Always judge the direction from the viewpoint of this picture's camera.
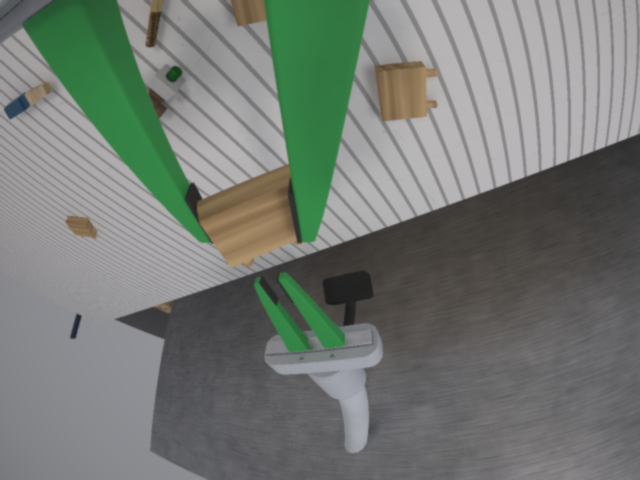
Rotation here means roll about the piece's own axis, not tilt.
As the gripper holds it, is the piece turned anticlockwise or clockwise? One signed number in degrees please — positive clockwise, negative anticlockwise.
-24.4
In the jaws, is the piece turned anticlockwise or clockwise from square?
Anticlockwise
